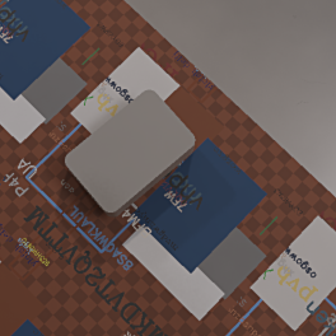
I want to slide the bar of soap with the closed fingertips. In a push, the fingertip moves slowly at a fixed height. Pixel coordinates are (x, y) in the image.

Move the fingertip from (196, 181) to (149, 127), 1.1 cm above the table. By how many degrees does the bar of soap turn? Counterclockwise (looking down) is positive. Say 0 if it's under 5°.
39
